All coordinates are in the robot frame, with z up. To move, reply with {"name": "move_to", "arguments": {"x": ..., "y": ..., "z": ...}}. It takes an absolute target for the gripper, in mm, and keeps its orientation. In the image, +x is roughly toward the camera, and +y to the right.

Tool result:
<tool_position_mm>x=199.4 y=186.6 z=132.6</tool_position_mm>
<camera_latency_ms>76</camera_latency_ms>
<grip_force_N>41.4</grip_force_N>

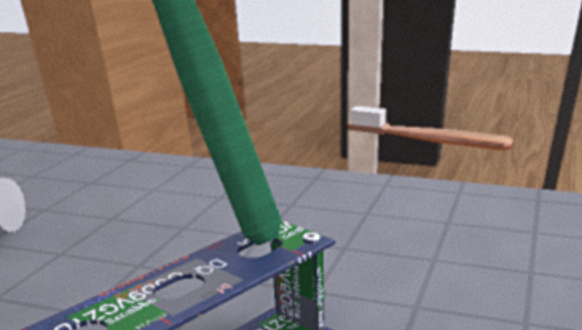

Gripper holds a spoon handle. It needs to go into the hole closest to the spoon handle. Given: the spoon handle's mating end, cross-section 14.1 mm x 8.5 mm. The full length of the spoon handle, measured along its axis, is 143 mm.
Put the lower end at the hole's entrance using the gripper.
{"name": "move_to", "arguments": {"x": 201.8, "y": 184.4, "z": 131.4}}

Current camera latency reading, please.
76 ms

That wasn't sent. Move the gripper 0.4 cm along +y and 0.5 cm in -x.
{"name": "move_to", "arguments": {"x": 194.4, "y": 190.6, "z": 132.6}}
